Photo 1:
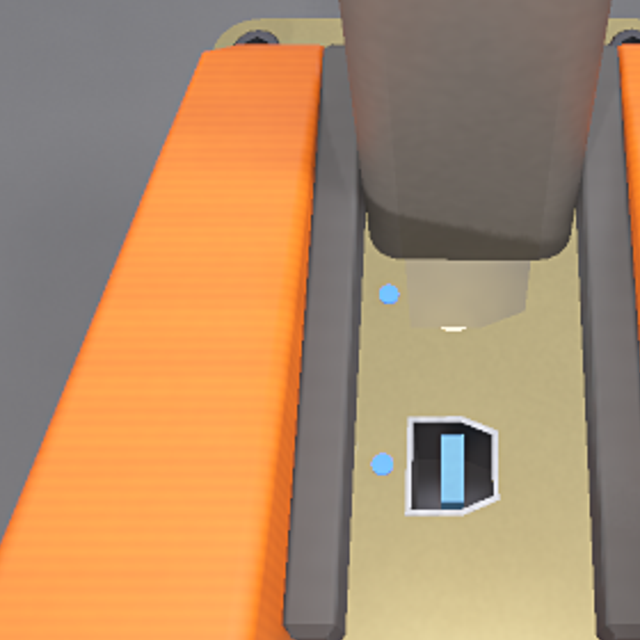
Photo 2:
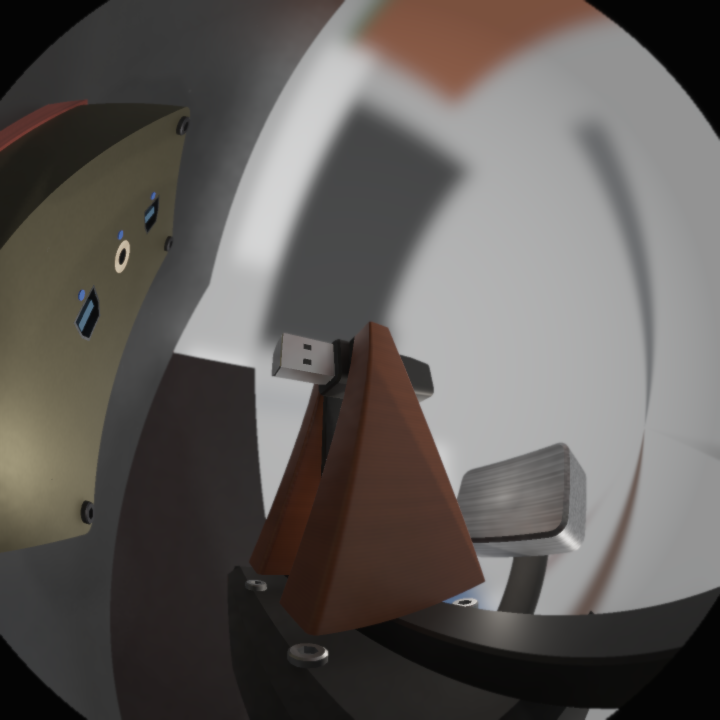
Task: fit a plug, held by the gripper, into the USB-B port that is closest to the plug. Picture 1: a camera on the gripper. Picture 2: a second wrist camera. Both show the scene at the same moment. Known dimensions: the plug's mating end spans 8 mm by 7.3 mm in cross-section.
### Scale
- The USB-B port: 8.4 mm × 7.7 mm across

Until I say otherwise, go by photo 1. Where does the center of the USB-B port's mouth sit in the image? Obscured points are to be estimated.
(452, 465)
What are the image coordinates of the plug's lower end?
(468, 273)
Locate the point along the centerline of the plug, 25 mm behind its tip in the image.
(472, 43)
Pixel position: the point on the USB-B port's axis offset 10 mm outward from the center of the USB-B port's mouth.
(450, 431)
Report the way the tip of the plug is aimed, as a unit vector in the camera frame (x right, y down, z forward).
[-0.01, 0.55, 0.84]
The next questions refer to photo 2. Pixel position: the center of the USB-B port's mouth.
(89, 315)
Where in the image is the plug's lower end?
(276, 357)
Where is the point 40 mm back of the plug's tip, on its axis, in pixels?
(418, 384)
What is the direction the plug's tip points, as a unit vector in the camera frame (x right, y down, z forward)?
[-0.88, -0.18, -0.45]
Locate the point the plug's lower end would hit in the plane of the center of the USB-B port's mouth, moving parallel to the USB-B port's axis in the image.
(91, 320)
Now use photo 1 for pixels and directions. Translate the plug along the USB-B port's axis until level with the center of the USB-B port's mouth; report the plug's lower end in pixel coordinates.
(468, 464)
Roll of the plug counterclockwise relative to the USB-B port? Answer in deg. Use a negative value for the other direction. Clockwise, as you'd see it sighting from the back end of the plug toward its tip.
0
